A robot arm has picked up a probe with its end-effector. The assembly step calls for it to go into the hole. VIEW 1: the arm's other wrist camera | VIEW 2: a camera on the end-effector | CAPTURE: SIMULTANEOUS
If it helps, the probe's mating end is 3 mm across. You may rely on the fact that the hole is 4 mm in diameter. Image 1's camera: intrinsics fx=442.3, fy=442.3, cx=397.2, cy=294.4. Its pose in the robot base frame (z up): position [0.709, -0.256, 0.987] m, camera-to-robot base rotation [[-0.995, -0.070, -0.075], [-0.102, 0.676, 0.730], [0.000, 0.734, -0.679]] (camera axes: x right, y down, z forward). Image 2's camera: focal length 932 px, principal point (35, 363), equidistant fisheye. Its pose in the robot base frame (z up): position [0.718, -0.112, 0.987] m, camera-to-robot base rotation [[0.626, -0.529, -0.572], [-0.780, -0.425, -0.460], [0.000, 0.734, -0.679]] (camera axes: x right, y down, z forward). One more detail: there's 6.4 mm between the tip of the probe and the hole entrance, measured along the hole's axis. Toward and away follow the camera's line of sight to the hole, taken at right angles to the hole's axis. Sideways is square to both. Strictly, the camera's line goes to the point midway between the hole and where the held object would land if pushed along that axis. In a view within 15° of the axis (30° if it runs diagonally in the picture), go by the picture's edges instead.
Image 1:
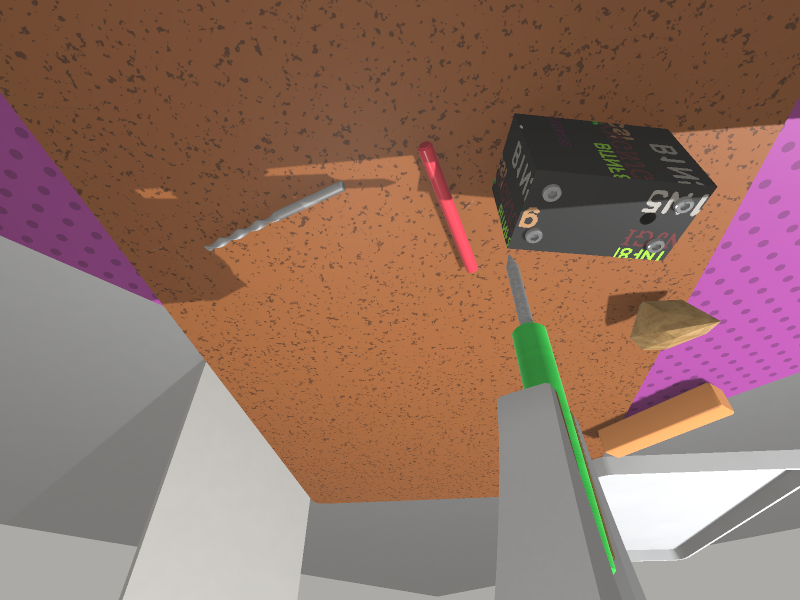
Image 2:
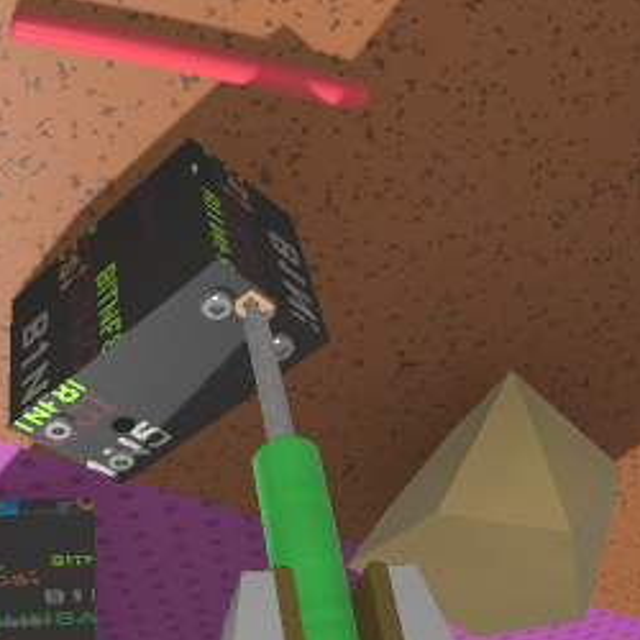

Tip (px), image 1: (509, 255)
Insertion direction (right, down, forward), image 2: [0.00, -0.73, 0.68]
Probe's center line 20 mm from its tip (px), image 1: (524, 315)
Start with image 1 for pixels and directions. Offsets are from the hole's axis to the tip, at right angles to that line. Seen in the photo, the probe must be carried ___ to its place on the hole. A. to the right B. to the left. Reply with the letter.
A
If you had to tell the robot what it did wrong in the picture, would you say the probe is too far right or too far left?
I'd say it's too far left.
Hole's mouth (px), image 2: (123, 425)
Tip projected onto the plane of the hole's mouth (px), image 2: (242, 264)
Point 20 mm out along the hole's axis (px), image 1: (682, 273)
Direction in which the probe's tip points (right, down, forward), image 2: [0.00, -0.73, 0.68]
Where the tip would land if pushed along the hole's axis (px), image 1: (505, 238)
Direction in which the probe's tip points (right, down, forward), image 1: [0.00, -0.73, 0.68]
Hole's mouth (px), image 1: (647, 218)
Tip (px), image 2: (250, 297)
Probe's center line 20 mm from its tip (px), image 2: (277, 421)
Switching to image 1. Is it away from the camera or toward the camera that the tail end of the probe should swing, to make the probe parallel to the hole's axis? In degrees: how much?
0°
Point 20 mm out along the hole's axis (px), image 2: (131, 534)
